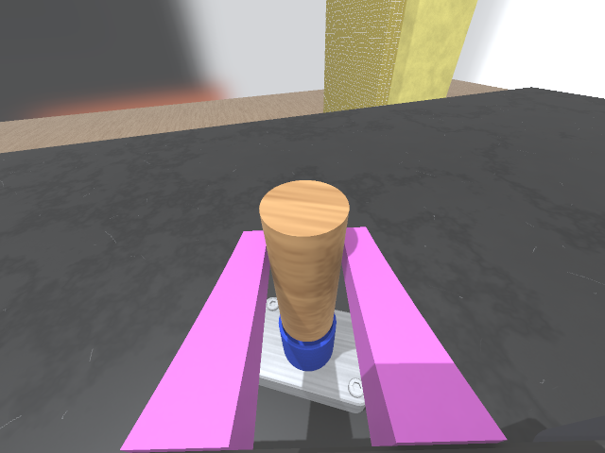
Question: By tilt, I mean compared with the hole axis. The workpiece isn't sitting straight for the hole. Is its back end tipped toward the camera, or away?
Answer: Toward
